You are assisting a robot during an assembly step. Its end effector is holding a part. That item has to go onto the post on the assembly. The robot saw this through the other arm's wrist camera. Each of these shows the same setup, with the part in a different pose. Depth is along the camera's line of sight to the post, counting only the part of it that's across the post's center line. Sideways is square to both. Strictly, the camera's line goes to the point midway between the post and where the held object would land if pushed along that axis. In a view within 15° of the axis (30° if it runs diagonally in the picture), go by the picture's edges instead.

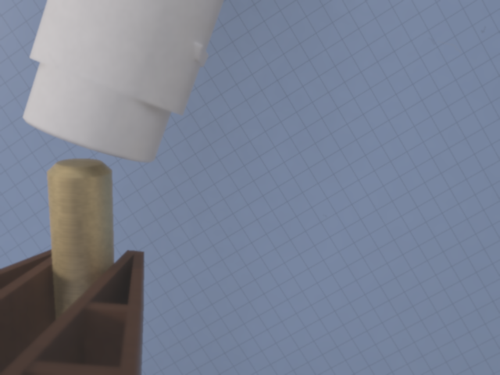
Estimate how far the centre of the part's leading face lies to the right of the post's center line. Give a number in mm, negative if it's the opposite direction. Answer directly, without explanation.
2.0
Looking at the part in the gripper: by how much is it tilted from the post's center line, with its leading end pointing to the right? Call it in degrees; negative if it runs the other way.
-19.1

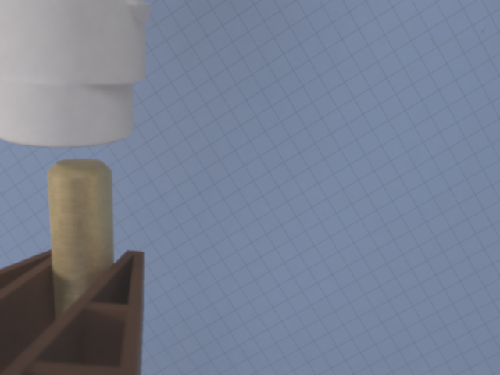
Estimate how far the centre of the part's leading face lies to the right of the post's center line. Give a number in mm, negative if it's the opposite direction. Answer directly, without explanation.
-1.8
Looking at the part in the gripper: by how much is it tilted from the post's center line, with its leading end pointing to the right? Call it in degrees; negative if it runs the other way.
1.0
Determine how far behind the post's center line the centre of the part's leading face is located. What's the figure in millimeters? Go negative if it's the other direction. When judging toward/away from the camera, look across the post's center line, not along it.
0.7

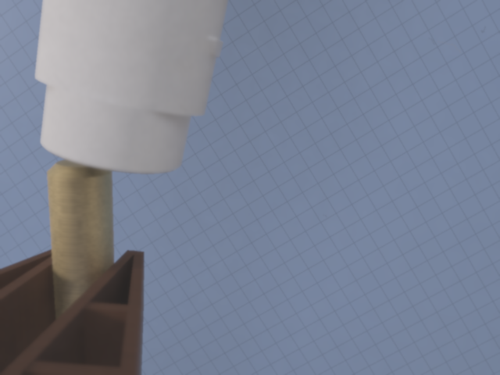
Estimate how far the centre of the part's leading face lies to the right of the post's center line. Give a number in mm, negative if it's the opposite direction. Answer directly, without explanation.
5.4
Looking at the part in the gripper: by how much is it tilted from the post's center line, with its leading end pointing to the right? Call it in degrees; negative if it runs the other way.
-9.3
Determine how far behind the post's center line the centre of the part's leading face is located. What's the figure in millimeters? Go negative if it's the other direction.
-5.6

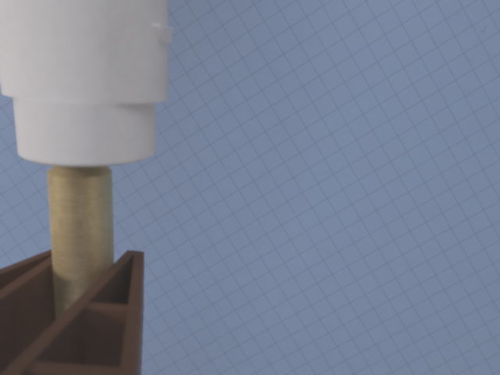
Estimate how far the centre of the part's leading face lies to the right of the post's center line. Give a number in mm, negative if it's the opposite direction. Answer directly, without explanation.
1.7
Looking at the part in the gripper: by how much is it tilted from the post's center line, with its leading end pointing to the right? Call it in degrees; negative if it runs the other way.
0.6
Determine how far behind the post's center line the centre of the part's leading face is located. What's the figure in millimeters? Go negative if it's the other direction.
-0.7

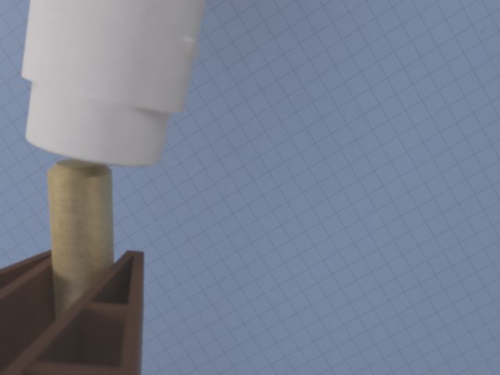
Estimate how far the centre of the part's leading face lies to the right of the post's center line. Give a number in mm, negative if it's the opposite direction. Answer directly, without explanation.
2.7
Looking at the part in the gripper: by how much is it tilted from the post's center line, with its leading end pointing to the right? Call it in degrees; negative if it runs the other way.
-10.2
